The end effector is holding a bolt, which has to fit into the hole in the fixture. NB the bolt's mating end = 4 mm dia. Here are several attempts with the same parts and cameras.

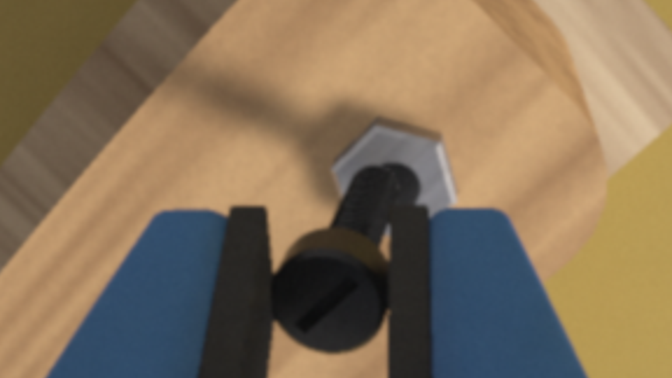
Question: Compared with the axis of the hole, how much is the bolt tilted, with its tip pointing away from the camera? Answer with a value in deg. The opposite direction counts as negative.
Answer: -2
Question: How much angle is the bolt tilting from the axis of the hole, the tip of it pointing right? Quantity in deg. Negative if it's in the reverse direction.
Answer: 4
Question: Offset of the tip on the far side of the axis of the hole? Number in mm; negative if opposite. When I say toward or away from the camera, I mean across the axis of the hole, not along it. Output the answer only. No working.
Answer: -1

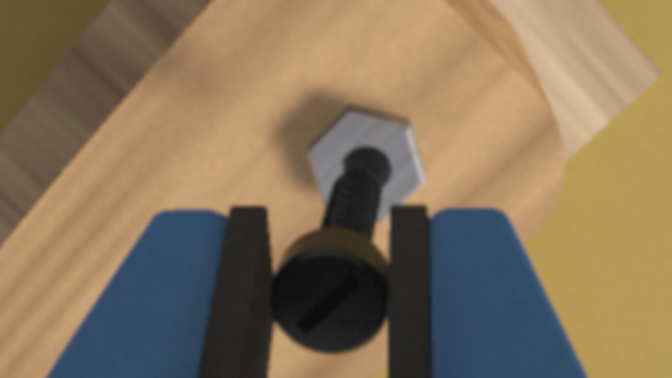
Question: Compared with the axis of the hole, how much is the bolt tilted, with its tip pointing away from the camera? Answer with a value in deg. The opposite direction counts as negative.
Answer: -1
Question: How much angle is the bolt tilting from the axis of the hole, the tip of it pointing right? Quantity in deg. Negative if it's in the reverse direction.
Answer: 3
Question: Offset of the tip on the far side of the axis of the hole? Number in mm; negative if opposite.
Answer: -1

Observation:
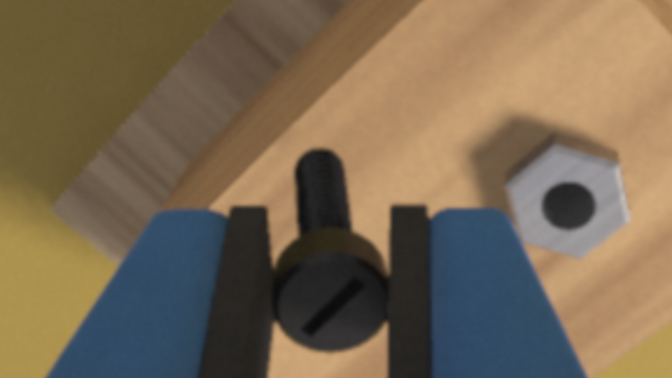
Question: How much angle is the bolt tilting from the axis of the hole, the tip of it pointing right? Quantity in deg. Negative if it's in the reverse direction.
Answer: -11
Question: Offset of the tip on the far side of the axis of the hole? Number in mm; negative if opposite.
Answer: -1

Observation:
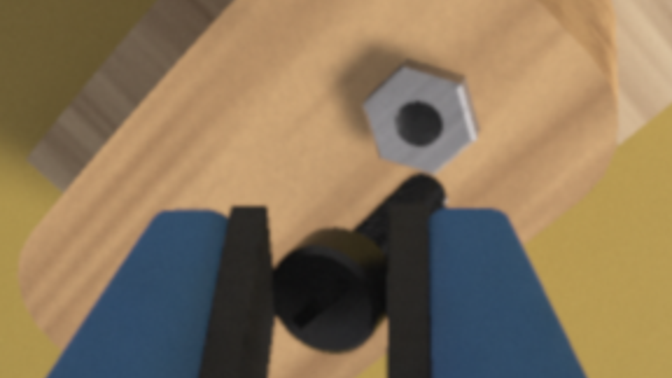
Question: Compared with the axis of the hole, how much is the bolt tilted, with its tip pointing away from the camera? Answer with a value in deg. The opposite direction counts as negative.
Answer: 0
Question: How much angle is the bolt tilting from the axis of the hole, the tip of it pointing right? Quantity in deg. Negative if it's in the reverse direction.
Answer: 11

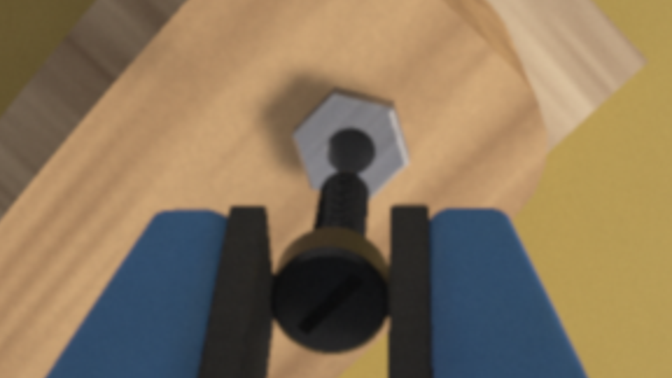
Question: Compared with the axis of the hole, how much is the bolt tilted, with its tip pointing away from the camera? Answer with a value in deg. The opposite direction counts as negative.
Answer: 0
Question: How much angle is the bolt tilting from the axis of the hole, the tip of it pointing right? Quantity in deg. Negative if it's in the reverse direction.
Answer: 0
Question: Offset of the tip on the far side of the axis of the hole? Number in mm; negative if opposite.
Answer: 0

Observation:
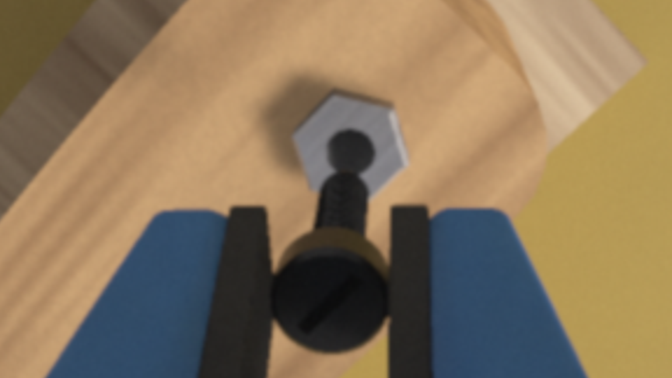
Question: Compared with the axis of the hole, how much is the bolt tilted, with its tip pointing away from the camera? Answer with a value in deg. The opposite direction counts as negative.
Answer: 0
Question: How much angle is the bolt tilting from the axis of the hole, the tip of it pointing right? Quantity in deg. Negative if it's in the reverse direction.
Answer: 0
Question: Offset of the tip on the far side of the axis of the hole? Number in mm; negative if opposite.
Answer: 0

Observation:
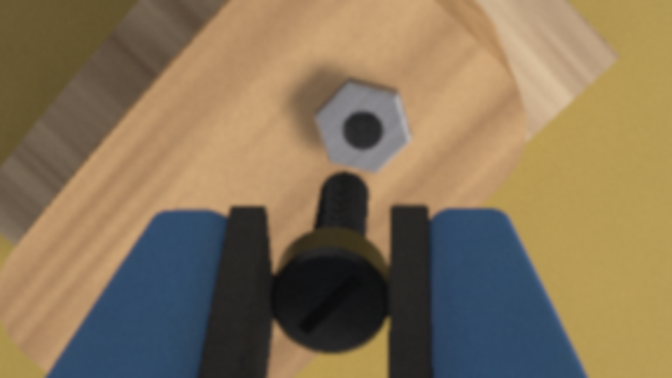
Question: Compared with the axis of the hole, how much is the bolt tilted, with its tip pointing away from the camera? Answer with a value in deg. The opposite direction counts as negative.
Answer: 0
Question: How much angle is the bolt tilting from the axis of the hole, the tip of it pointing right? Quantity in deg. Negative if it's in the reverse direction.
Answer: 0
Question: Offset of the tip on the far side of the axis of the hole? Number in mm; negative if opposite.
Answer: -4

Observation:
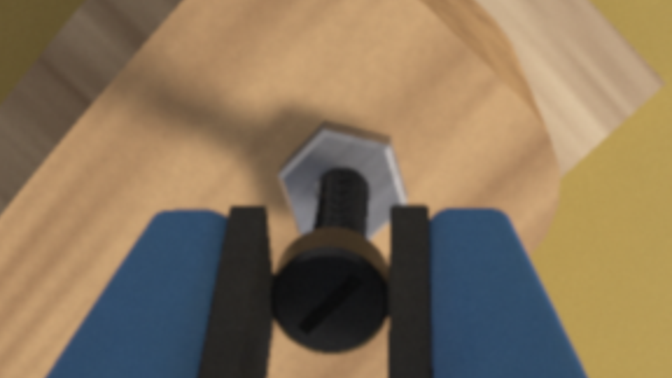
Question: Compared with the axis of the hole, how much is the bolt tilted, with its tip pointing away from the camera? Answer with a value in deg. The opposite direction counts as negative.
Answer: 0
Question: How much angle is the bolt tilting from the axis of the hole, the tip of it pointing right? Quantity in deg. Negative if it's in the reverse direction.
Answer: 0
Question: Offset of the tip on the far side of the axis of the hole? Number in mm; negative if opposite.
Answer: 0
